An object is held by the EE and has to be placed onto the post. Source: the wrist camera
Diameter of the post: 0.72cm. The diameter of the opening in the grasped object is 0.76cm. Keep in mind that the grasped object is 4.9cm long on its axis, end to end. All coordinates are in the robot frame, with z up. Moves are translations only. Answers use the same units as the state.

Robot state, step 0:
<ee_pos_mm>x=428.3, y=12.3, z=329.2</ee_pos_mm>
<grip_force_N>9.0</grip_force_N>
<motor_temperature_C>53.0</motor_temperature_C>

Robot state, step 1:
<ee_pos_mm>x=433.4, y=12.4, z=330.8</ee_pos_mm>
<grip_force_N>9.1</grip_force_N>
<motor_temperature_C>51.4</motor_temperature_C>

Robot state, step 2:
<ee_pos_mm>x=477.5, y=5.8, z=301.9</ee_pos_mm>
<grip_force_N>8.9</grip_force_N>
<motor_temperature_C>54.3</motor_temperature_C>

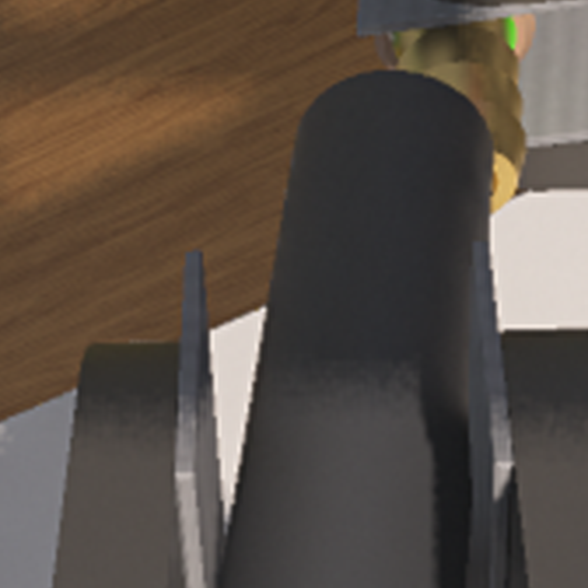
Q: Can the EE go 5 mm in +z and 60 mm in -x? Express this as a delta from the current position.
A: x=-60.0, y=0.0, z=5.0
